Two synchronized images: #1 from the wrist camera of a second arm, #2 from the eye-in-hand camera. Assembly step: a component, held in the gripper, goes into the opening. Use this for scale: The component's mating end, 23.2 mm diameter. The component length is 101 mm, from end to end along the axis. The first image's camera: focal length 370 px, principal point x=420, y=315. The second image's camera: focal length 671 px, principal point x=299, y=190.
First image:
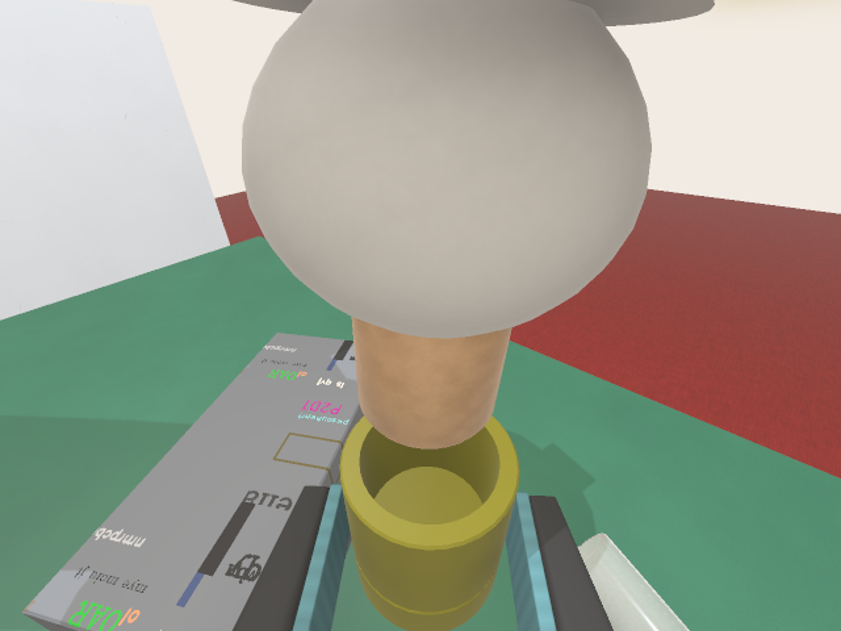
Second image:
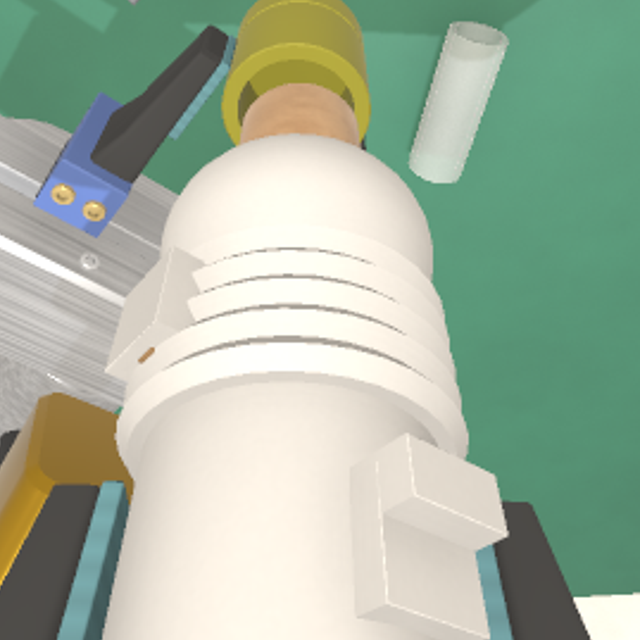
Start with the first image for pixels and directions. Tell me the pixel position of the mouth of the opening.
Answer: x=429, y=453
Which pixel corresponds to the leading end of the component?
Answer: x=426, y=393
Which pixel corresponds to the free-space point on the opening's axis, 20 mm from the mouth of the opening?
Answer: x=431, y=371
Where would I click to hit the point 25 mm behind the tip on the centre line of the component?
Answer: x=435, y=263
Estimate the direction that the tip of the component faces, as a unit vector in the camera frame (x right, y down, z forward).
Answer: [-0.04, 0.82, 0.57]
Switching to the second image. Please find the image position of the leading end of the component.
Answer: x=300, y=131
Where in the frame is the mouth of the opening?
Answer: x=296, y=113
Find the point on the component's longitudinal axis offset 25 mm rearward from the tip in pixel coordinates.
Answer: x=298, y=213
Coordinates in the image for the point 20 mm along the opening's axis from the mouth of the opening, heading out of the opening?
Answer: x=292, y=165
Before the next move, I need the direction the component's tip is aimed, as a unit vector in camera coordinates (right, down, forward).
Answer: [0.01, -0.63, 0.78]
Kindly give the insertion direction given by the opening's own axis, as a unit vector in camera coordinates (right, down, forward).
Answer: [0.03, -0.59, 0.81]
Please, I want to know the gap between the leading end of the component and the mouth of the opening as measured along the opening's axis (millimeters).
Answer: 12.2
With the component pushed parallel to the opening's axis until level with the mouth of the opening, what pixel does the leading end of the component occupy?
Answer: x=301, y=101
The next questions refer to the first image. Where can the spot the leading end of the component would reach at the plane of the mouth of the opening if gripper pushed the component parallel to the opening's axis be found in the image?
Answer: x=425, y=439
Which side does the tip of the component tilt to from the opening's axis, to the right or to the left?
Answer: Left
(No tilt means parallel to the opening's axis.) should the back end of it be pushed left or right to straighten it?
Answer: left
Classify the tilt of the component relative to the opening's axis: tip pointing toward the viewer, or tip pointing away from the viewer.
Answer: Away
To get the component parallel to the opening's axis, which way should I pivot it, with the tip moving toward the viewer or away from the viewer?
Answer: Toward
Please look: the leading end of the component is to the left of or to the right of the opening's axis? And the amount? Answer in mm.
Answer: 0.8 mm left
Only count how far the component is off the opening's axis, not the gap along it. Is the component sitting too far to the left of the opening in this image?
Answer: Yes
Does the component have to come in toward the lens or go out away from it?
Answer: in
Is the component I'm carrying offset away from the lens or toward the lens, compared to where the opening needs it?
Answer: It's offset away from the lens.
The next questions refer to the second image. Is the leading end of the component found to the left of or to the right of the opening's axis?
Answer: Right
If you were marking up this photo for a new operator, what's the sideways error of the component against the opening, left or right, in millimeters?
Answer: Right, 1.1 mm
